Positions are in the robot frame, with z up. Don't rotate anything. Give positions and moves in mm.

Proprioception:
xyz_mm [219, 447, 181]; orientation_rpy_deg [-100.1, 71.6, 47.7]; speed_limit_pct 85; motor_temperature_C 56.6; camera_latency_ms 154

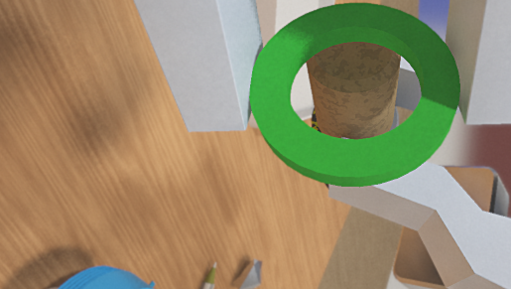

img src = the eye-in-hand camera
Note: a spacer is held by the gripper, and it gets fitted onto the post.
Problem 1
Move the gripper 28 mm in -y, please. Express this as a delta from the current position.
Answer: [0, -28, 0]
